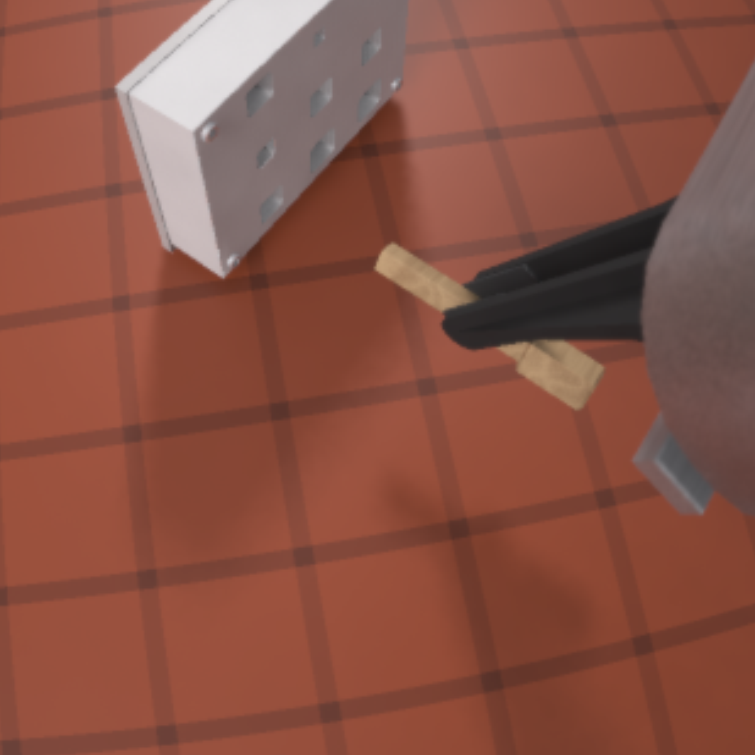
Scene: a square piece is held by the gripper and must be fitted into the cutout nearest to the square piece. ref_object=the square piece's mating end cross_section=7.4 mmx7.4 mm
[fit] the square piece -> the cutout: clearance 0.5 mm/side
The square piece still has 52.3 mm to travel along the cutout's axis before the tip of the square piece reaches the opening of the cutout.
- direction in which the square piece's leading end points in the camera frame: [-0.79, -0.53, 0.30]
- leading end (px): (383,256)

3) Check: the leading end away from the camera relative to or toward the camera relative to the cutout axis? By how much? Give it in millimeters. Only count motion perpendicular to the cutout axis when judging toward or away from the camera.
6.1 mm toward

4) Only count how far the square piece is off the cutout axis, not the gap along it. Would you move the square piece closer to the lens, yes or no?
No
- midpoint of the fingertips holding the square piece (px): (467,313)
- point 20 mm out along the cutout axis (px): (316,184)

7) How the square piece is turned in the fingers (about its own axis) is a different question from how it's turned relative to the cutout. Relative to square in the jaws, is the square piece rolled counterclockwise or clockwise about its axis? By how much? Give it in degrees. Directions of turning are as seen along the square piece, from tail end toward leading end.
Can't tell exactly from this view: probably between 47° clockwise and 2° clockwise. A closer look or another angle would help.
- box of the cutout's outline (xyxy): [256, 137, 275, 170]

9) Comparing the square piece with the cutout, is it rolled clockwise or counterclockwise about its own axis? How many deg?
Can't tell exactly from this view: probably between 40° clockwise and 5° counterclockwise. A closer look or another angle would help.
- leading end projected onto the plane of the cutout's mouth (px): (246,170)

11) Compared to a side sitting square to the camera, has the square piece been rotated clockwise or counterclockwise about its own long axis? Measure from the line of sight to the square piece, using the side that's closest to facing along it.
counterclockwise
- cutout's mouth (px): (266,154)
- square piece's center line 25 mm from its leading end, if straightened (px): (454,300)
